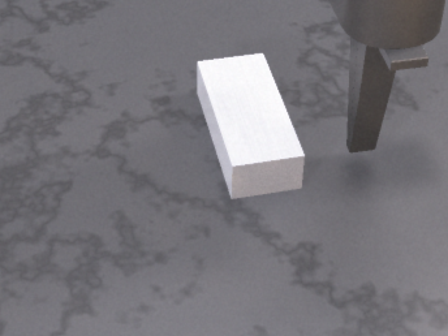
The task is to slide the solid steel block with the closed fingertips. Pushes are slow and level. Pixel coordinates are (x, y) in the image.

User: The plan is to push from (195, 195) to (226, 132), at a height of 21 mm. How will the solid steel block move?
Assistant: It slides, and turns counterclockwise by about 10° (seen from above).
